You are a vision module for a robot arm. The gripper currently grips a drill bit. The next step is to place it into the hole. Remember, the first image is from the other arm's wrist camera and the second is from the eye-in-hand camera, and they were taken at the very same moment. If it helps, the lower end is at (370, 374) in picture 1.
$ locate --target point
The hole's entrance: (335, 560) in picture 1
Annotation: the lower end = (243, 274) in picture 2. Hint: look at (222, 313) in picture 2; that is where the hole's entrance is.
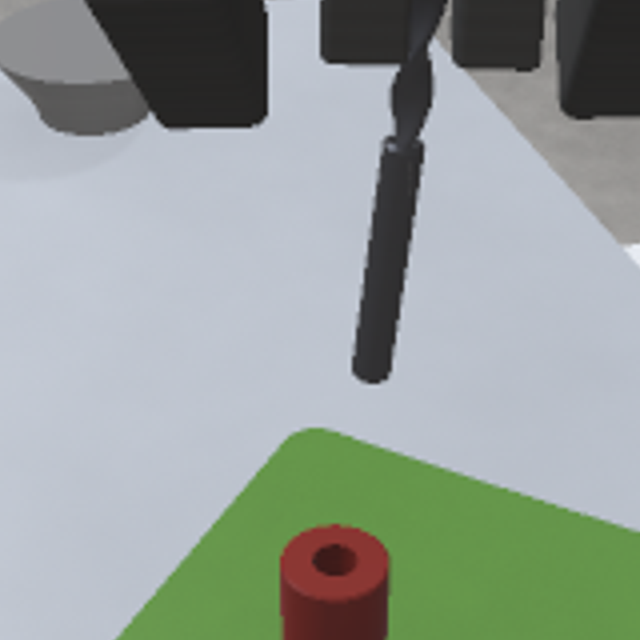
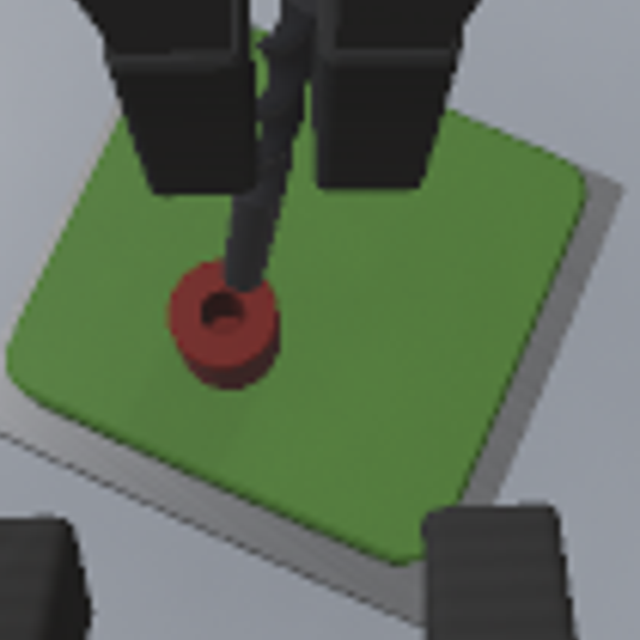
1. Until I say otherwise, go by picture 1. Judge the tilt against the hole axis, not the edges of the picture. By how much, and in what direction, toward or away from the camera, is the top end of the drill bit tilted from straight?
3° away from the camera

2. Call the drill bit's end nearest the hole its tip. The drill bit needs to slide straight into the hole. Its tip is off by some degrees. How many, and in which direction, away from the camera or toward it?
3 degrees, toward the camera.

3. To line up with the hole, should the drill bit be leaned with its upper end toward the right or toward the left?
Its upper end should be leaned toward the left.

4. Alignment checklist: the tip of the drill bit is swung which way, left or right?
left

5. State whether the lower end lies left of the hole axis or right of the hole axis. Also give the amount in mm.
4 mm right

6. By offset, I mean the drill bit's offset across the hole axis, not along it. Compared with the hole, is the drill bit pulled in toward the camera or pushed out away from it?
Pulled in

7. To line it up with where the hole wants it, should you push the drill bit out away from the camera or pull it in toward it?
Push out
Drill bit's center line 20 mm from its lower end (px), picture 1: (390, 234)
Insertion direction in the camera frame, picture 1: [-0.05, 0.85, 0.53]
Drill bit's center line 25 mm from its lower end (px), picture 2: (256, 204)
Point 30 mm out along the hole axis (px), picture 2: (210, 262)
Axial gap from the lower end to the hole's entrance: 35 mm
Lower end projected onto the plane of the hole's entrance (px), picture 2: (251, 330)
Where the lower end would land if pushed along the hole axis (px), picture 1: (363, 574)

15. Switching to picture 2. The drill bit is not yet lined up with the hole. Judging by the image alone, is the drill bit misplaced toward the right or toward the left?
Toward the right

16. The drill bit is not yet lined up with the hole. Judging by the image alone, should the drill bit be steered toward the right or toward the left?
Toward the left

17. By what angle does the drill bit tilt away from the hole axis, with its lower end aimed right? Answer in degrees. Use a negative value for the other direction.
-5
